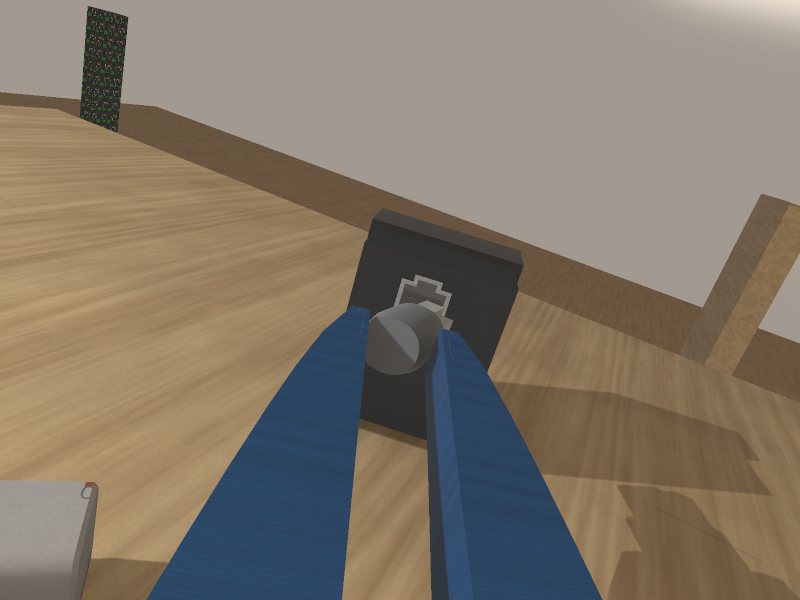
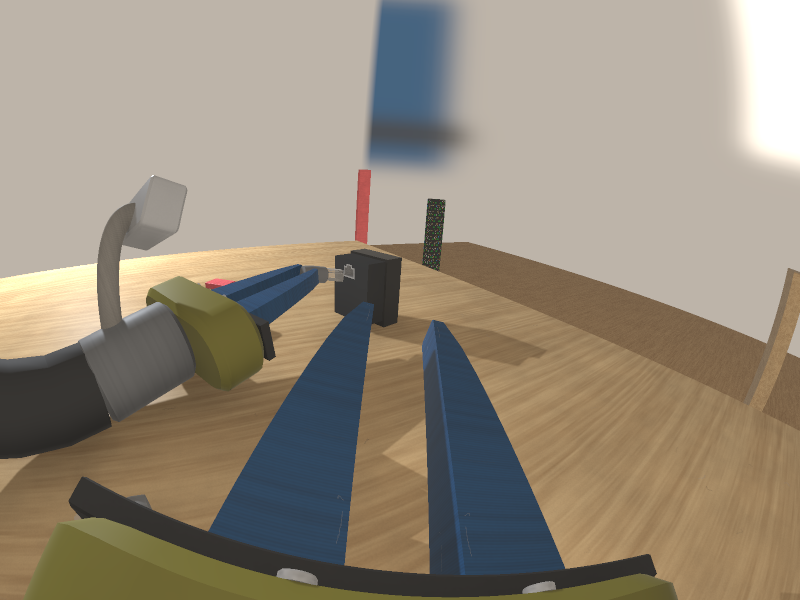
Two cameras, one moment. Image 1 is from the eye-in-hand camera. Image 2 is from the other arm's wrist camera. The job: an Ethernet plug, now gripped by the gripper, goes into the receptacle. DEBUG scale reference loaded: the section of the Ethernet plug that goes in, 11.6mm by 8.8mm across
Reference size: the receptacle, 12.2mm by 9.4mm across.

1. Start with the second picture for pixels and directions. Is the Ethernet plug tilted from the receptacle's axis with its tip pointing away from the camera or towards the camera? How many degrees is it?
Towards, 8°
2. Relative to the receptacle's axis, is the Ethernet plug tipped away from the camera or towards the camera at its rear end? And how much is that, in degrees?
Away, 8°
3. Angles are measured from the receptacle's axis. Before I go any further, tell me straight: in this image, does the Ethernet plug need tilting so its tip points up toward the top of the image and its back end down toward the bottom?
Yes
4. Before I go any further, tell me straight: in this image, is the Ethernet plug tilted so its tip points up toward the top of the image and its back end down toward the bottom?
No
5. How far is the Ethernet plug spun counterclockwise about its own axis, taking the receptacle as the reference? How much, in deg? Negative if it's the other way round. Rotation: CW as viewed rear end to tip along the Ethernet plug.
-2
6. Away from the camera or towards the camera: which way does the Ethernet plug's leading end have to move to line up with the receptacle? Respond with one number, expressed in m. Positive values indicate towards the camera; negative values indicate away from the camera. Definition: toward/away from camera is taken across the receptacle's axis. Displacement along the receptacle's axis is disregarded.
-0.003
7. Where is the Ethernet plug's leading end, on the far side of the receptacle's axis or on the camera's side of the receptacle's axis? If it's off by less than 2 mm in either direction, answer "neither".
Camera's side
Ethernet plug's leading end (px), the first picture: x=428, y=323
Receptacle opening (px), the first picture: x=422, y=301
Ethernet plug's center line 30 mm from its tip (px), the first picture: x=395, y=342
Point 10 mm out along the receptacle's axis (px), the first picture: x=418, y=313
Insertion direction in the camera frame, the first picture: [0.14, -0.33, 0.94]
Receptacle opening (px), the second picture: x=349, y=272
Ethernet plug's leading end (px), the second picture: x=340, y=276
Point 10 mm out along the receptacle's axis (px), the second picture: x=340, y=273
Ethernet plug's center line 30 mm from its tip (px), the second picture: x=308, y=273
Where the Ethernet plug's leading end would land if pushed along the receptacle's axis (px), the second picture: x=351, y=274
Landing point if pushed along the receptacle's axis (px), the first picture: x=432, y=307
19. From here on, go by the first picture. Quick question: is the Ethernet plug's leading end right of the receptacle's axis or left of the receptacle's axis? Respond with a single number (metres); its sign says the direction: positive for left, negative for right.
-0.003
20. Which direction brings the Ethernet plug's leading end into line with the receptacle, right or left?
Left
